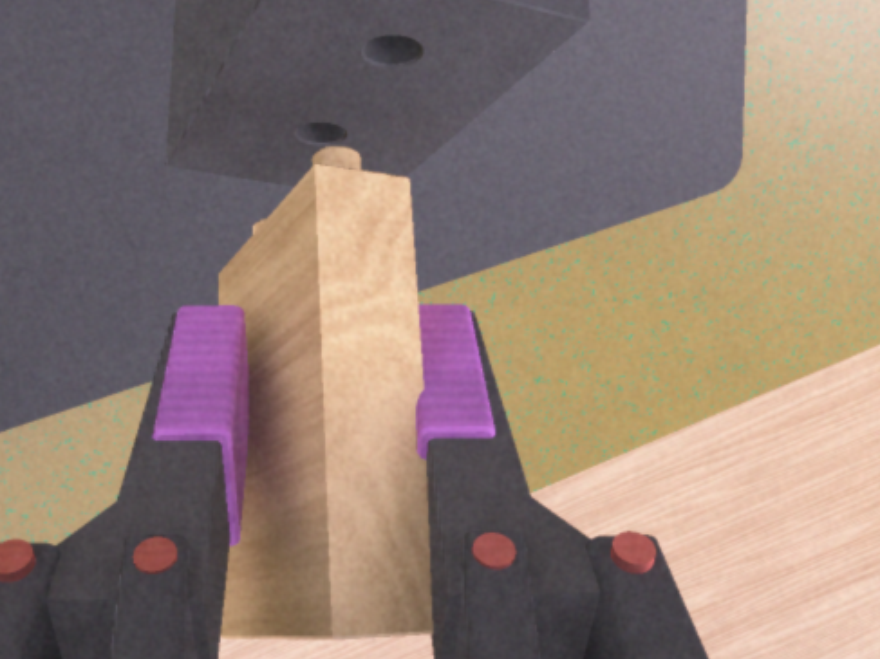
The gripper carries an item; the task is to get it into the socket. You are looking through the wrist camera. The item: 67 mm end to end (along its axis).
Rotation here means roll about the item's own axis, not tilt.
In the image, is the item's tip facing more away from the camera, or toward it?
away
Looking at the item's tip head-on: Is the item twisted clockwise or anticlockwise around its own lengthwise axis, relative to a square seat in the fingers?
anticlockwise
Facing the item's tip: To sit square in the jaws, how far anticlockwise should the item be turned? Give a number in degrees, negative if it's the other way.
-22
